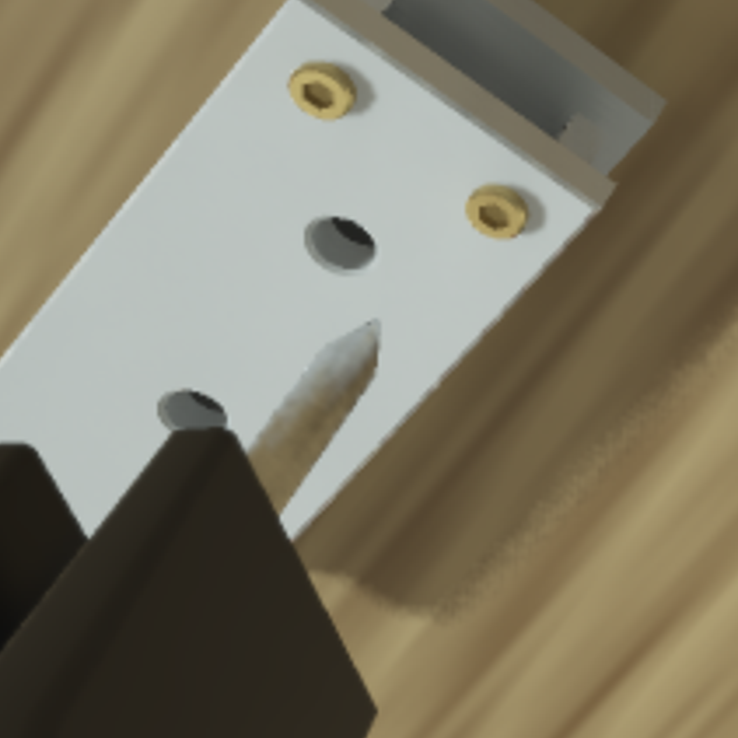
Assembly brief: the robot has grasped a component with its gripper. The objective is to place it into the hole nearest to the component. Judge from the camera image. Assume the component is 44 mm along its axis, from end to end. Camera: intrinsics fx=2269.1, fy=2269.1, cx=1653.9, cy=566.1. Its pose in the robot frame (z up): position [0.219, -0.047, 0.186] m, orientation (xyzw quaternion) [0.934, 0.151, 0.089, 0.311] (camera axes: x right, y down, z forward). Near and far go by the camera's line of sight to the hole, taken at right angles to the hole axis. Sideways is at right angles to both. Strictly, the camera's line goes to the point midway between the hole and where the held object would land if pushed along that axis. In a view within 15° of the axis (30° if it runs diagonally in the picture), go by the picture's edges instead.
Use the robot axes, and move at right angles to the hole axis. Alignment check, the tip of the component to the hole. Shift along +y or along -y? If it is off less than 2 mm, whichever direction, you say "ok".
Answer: -y
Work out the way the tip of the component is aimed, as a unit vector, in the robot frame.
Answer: [0.00, 0.00, -1.00]
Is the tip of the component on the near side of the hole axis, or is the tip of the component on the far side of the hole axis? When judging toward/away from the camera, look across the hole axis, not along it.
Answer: near side
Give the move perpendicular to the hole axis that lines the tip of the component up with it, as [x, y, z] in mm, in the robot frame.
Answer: [-6.7, -2.4, 0.0]
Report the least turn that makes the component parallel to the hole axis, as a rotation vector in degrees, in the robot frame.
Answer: [0, 0, 0]
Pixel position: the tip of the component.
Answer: (377, 322)
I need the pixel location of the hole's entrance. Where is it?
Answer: (342, 246)
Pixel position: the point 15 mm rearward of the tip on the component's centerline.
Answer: (298, 433)
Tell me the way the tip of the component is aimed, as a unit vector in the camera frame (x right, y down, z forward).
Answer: [-0.07, -0.61, 0.79]
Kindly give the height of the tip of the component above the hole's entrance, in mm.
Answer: 12
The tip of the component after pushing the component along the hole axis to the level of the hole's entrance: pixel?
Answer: (433, 243)
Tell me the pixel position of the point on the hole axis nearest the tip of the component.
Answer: (280, 325)
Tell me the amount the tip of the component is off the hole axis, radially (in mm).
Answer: 7
